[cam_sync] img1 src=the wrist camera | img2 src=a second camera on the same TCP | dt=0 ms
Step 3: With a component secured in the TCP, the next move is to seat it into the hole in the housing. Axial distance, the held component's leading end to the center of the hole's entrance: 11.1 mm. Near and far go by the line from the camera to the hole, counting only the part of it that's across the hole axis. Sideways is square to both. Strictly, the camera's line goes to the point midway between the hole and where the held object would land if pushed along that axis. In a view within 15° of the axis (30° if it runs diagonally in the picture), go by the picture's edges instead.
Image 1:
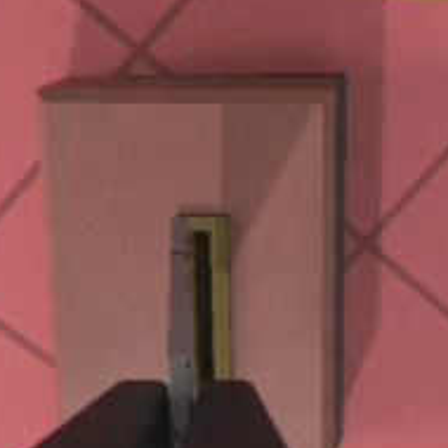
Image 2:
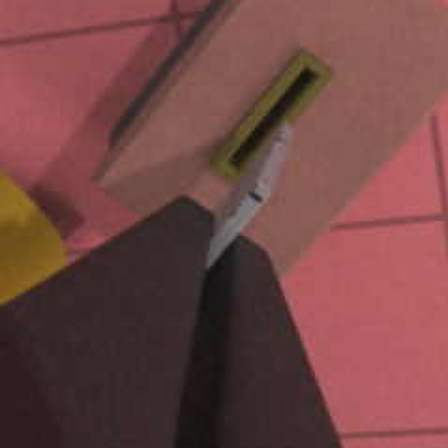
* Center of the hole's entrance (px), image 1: (203, 310)
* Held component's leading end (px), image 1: (183, 299)
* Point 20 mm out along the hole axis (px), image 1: (178, 379)
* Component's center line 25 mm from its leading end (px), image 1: (184, 420)
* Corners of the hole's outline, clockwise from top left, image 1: (192, 233), (210, 233), (214, 385), (197, 384)
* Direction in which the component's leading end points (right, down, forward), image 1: [-0.16, -0.29, 0.94]
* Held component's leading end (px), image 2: (246, 178)
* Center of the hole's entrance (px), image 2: (269, 121)
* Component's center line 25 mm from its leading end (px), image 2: (214, 239)
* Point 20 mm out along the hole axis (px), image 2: (263, 173)
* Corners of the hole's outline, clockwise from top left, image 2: (304, 68), (315, 76), (235, 172), (225, 164)
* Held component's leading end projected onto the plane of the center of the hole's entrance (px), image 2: (251, 149)
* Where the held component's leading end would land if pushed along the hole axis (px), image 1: (196, 268)
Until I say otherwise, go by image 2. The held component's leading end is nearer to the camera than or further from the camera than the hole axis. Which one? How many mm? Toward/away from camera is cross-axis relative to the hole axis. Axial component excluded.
Further, 6 mm
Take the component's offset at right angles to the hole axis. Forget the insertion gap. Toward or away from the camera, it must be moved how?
Toward the camera
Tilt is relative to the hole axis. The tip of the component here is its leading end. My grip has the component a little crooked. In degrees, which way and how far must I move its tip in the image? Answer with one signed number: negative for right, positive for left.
6.1°
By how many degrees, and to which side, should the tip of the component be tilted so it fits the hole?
6.1° to the left
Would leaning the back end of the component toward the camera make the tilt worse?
Yes
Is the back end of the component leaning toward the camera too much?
Yes
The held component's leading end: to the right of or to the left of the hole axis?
Left
